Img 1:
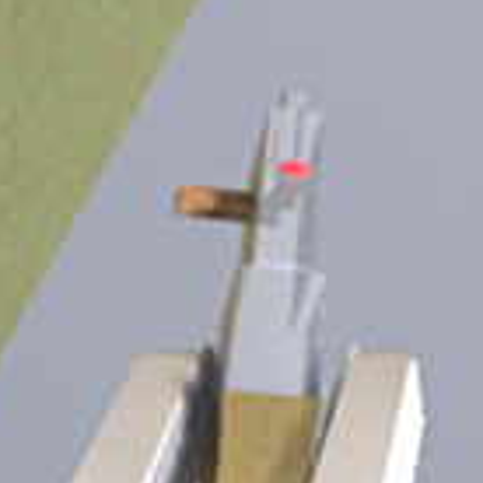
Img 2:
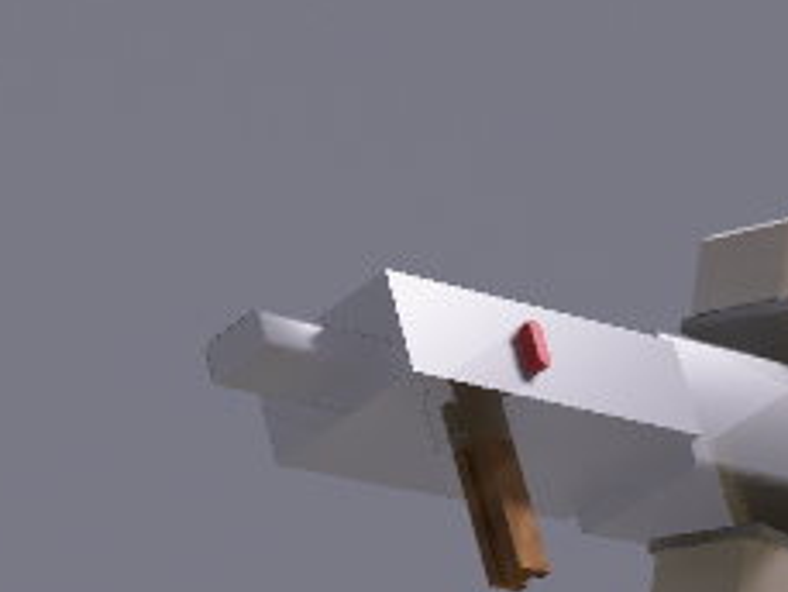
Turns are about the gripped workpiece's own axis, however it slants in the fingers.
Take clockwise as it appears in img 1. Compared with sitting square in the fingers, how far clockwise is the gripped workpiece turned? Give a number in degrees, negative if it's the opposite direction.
+20.9

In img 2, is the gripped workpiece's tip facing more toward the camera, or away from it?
toward

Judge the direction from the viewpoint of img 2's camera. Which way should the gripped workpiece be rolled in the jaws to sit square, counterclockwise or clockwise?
clockwise
